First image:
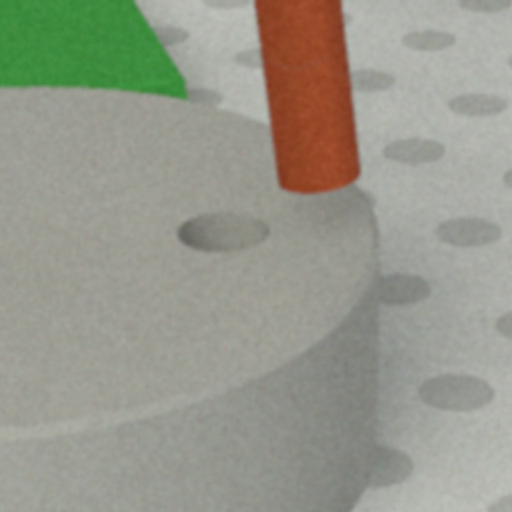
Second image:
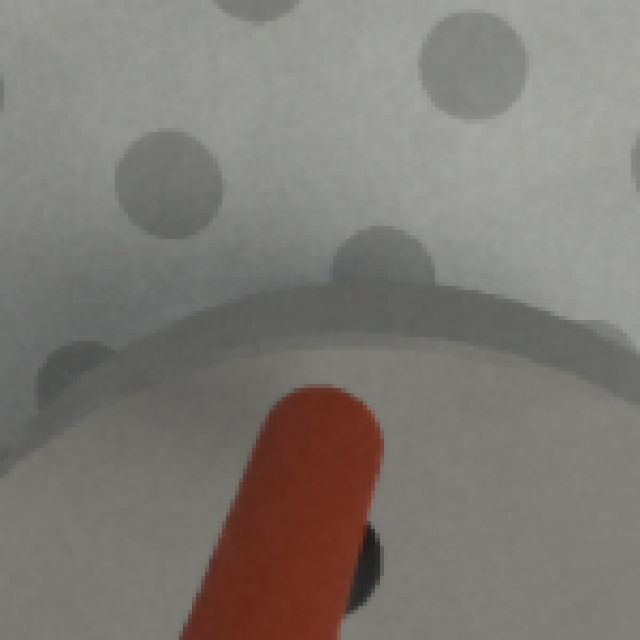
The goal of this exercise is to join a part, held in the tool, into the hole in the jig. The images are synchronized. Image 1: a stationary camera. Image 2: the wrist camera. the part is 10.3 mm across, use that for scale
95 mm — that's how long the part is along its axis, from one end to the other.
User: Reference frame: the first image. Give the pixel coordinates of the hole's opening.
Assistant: (223, 232)
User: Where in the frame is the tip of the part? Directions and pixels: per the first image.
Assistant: (319, 177)
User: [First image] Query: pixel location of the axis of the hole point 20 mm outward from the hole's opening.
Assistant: (219, 82)
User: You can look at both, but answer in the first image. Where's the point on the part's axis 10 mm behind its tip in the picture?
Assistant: (309, 99)
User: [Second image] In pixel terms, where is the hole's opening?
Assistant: (316, 559)
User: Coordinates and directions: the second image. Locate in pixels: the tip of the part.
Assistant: (321, 444)
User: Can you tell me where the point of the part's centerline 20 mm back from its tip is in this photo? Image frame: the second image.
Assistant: (293, 534)
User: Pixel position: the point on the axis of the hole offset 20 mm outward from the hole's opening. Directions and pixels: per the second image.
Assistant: (298, 625)
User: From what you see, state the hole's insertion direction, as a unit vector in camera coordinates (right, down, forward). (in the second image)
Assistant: [-0.04, -0.32, 0.95]
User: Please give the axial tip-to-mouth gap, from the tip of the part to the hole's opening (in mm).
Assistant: 8.7
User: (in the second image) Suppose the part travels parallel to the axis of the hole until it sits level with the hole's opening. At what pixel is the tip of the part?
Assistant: (329, 422)
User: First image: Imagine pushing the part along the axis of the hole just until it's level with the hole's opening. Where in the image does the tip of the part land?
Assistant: (319, 241)
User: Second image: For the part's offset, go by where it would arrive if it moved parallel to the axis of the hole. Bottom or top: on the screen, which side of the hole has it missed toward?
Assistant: top
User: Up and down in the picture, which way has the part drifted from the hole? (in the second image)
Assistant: Up
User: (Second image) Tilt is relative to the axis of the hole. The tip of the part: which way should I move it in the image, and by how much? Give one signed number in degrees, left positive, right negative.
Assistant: 2°
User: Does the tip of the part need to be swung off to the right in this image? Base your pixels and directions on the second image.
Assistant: No.
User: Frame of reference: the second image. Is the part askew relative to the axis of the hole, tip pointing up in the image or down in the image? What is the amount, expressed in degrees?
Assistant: 7° up
